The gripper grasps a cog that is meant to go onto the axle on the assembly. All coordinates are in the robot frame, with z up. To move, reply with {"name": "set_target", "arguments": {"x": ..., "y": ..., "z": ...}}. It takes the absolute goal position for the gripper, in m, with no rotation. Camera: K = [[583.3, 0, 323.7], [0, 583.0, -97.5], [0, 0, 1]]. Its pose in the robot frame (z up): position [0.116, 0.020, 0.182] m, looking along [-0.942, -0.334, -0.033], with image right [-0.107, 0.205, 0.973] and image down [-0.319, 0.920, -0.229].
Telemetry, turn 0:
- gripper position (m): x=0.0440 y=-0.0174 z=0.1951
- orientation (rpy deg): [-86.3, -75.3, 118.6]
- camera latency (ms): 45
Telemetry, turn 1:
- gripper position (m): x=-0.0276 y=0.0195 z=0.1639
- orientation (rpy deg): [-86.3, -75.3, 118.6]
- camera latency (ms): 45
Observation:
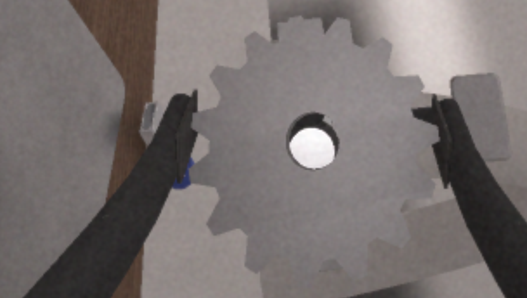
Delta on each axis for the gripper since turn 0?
x=-0.0716 y=0.0369 z=-0.0312
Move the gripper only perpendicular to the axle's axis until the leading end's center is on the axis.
{"name": "set_target", "arguments": {"x": -0.0274, "y": 0.0224, "z": 0.1625}}
